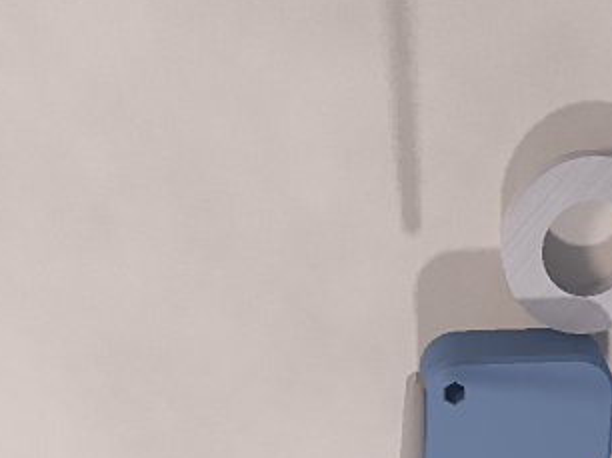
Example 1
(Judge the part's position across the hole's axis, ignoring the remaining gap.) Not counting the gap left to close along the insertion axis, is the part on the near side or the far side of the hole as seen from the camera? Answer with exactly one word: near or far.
near

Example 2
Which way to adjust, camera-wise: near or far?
Far.

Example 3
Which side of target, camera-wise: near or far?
Near.

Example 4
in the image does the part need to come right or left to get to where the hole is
right

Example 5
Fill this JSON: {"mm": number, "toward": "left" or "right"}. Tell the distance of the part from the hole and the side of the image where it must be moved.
{"mm": 11.0, "toward": "right"}
